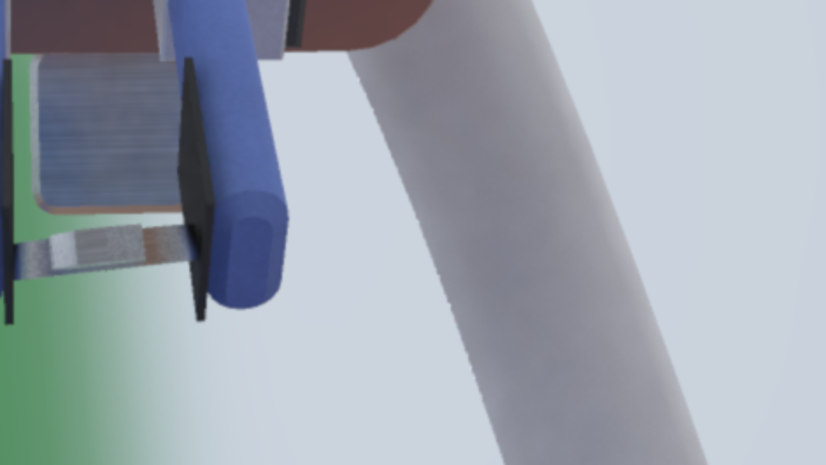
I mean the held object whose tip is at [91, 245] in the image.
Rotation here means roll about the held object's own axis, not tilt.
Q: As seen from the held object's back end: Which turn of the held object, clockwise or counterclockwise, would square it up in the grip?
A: Counterclockwise

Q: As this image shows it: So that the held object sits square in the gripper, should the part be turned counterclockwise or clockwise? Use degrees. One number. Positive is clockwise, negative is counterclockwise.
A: 6
